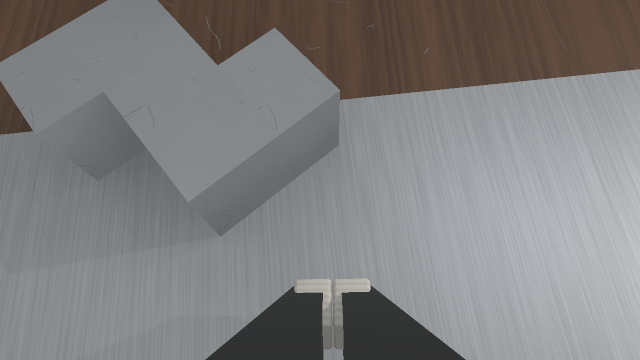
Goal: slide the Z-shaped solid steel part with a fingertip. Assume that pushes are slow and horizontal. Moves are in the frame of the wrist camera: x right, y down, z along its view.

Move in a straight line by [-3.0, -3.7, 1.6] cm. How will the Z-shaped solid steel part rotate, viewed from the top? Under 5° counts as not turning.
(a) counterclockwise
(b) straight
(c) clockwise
b
